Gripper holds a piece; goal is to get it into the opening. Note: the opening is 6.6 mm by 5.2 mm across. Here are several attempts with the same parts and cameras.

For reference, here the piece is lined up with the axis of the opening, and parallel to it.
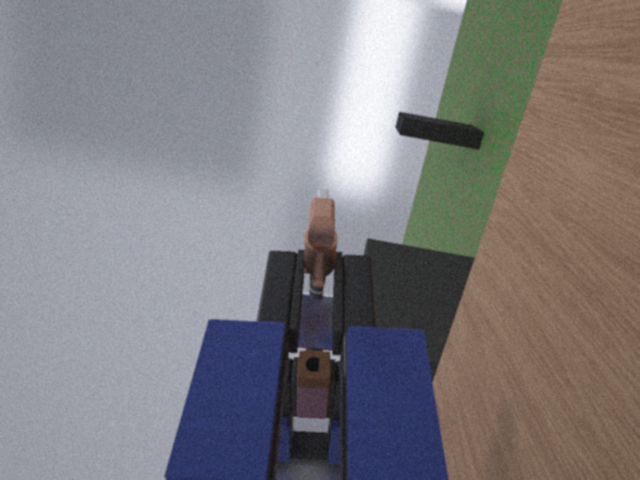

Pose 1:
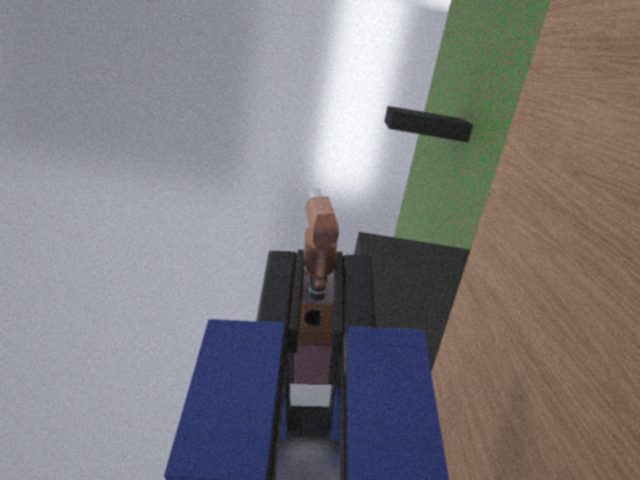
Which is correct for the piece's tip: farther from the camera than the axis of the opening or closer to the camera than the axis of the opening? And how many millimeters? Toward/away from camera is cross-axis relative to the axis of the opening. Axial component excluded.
Farther, 3 mm
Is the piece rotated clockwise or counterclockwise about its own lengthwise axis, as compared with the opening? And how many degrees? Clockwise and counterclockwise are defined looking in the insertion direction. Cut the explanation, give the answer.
Counterclockwise, 11°
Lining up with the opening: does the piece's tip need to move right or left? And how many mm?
Left, 1 mm

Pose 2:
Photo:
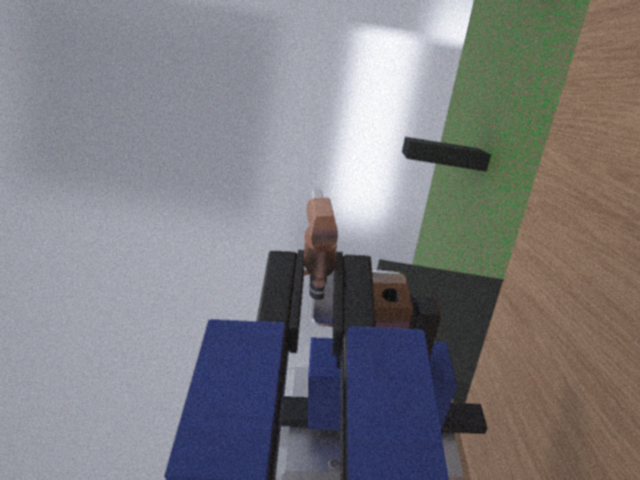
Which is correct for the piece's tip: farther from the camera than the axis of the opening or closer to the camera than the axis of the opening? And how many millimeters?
Closer, 7 mm
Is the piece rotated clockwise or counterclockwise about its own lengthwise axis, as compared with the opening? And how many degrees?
Counterclockwise, 10°
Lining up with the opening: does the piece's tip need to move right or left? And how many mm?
Right, 25 mm
